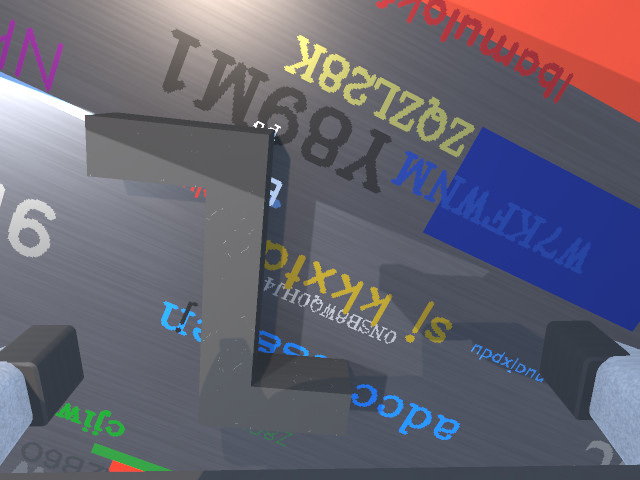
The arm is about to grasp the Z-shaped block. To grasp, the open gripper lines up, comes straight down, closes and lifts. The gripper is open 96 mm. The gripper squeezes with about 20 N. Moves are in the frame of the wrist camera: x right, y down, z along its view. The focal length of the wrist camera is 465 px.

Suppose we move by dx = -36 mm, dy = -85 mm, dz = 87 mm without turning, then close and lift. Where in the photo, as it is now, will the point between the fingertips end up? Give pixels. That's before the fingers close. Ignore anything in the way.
(226, 84)

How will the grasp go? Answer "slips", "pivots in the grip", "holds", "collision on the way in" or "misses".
misses

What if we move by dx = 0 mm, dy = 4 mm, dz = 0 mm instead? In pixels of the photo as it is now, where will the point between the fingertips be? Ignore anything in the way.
(313, 371)

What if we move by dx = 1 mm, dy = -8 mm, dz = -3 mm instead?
(317, 312)

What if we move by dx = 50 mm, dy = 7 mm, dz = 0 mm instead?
(553, 383)

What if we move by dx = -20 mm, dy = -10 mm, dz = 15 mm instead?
(228, 294)
